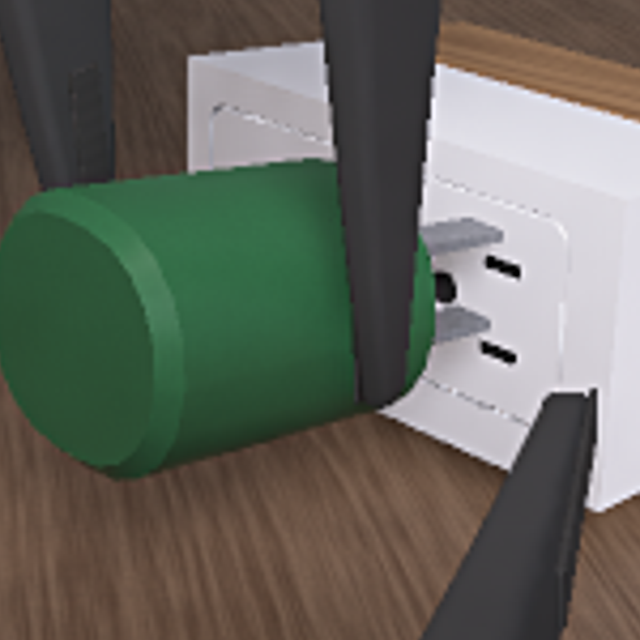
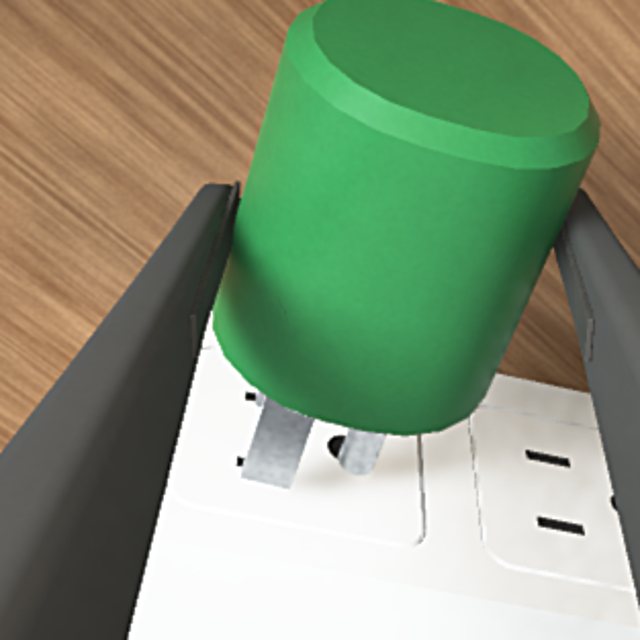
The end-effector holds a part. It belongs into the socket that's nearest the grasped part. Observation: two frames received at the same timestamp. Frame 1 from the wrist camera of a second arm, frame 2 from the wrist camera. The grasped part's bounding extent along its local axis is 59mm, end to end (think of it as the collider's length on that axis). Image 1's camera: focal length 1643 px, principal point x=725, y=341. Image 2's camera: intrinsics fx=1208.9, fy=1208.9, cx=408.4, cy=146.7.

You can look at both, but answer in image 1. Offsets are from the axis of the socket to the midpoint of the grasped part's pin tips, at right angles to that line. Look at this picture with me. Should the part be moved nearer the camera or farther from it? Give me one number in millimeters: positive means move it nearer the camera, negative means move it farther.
-2.6 mm

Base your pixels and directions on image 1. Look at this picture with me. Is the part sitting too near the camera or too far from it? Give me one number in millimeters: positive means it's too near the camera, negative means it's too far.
+2.6 mm

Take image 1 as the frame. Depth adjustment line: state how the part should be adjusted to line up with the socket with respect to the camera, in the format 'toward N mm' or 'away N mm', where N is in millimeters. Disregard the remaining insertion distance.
away 2.6 mm

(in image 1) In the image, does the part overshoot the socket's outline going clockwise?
Yes.

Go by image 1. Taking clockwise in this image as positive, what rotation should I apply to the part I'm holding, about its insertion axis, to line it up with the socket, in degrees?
-2.8°

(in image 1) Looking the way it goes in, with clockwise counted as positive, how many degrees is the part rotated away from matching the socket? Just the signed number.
+2.8

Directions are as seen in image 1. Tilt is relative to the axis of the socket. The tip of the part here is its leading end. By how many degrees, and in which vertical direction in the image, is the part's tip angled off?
2.7° down

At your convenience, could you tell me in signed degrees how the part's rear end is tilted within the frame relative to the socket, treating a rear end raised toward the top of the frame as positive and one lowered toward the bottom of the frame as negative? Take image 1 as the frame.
+2.7°

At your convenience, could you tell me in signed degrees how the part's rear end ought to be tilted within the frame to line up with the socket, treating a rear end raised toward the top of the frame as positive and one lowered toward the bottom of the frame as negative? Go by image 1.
-2.7°

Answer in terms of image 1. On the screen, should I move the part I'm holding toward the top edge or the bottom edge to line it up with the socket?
bottom

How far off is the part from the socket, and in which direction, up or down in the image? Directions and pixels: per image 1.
5.8 mm up

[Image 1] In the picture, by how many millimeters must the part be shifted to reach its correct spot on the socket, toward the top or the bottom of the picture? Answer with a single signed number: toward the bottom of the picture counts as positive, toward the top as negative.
+5.8 mm
